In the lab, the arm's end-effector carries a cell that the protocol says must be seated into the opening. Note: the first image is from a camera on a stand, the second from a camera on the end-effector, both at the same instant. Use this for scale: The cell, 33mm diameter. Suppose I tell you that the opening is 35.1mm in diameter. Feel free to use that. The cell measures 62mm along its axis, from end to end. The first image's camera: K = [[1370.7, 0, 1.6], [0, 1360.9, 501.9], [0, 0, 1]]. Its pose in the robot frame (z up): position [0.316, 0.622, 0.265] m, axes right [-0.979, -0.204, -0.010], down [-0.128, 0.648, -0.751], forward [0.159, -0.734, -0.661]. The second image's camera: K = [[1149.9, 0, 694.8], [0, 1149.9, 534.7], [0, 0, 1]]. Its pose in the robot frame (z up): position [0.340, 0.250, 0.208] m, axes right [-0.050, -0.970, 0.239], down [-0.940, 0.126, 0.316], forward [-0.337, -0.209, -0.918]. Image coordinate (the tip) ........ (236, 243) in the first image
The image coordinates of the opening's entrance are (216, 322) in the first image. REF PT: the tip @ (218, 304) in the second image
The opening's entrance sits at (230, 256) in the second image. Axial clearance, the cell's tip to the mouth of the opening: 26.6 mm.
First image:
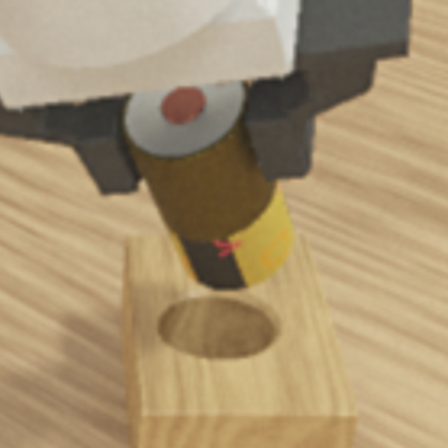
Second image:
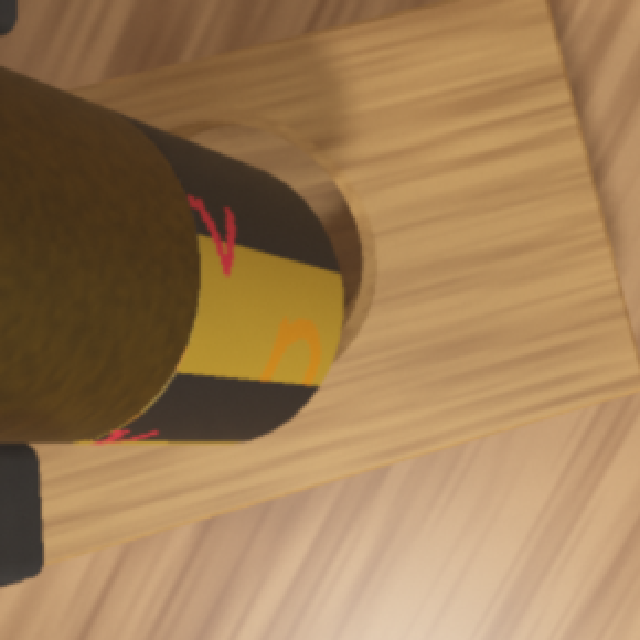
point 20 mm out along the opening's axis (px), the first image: (222, 264)
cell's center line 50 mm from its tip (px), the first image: (194, 134)
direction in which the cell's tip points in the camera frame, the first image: [0.36, 0.40, 0.84]
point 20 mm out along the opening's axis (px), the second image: (208, 271)
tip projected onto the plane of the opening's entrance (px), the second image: (245, 279)
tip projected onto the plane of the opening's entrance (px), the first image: (227, 320)
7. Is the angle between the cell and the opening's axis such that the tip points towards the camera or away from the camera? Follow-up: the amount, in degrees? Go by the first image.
away, 26.3°
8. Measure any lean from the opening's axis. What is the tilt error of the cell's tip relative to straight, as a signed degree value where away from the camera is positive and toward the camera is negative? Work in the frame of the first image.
+26.3°
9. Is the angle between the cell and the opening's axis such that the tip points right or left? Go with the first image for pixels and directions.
right
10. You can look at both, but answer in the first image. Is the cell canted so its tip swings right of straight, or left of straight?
Right
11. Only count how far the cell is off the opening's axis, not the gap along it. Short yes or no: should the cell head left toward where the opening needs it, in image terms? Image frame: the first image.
Yes
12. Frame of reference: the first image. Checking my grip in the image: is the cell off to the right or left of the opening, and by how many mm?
Right, 3.2 mm
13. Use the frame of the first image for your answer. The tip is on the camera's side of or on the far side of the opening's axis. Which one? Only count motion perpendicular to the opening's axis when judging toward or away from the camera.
far side
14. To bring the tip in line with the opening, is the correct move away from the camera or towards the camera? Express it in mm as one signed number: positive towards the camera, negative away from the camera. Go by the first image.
1.4
